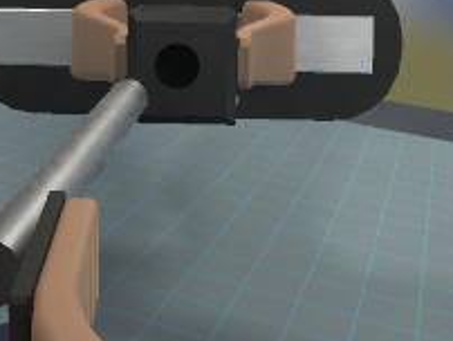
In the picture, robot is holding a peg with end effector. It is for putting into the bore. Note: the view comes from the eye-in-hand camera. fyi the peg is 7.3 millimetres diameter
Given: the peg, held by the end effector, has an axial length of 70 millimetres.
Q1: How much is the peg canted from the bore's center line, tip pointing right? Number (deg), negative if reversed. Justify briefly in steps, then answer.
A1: Tip at (129, 97)
50 mm back along its center line: (50, 196)
If it were straight, that would be at (99, 158)
The difference has a component of 49.6 px left
At about 7.75 px/mm, that's 49.6 / 7.75 = 6.4 mm
Its back end leans asin(6.4 / 50) = 7° that way, so its tip points right
So: 7

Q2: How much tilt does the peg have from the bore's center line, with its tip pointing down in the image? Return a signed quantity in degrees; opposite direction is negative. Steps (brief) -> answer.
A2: Tip at (129, 97)
50 mm back along its center line: (50, 196)
If it were straight, that would be at (99, 158)
The difference has a component of 40.4 px down in the image
At about 7.85 px/mm, that's 40.4 / 7.85 = 5.1 mm
Its back end leans asin(5.1 / 50) = 6° that way, so its tip points up in the image
So: -6

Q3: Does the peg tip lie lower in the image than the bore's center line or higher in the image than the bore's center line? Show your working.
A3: Tip at (129, 97), bore at (177, 66)
Gap along the axis ≈ 15.2 mm
Pushed straight in, it lands at (134, 86)
Its miss has a component of 20.3 px down in the image
Scale that way ≈ 4.69 px/mm
Offset = 20.3 / 4.69 = 4.3 mm
So: lower

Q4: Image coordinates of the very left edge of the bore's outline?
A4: (154, 66)

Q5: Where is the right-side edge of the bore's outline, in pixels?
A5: (199, 66)

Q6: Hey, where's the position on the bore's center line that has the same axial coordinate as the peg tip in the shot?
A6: (176, 75)
